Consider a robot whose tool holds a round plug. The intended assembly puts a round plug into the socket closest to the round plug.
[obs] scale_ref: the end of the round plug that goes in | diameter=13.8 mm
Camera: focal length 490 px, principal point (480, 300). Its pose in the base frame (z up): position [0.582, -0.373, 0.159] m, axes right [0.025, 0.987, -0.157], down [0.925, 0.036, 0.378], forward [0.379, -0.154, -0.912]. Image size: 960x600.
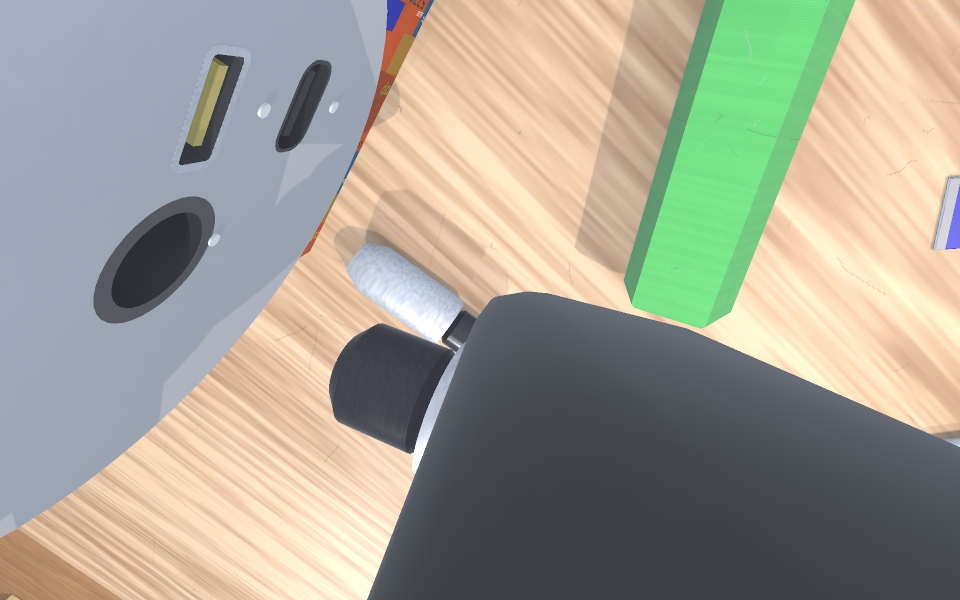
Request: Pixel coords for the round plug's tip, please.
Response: (351, 367)

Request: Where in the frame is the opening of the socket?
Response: (160, 260)

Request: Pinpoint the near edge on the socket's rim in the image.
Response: (133, 244)

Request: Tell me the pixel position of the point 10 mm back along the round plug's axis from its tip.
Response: (418, 395)

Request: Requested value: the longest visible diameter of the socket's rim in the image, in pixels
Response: 120 px

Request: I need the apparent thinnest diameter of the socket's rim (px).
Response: 55 px

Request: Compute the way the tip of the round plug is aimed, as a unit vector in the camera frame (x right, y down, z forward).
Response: [-0.92, -0.33, 0.22]

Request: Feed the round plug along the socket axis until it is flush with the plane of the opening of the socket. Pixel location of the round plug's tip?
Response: (171, 255)

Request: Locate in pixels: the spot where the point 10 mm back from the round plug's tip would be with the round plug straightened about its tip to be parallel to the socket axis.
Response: (415, 407)

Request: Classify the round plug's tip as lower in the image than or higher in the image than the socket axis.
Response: higher

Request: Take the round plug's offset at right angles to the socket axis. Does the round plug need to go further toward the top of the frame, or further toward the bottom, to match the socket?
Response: Further toward the bottom

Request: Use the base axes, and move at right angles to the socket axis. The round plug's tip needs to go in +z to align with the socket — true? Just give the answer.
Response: yes

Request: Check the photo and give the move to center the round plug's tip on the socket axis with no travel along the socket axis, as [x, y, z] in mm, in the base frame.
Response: [0.0, 0.0, 1.9]

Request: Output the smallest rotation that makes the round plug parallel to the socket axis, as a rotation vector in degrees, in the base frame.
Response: [-9, 6, -19]

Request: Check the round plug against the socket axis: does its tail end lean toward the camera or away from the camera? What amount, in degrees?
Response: toward, 21 degrees

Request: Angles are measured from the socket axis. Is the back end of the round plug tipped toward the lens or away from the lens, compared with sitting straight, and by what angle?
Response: Toward the lens, 21°

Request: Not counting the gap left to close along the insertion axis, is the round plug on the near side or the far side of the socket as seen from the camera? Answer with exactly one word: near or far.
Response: far

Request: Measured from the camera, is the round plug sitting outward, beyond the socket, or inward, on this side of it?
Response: Outward

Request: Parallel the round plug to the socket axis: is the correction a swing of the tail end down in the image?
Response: yes
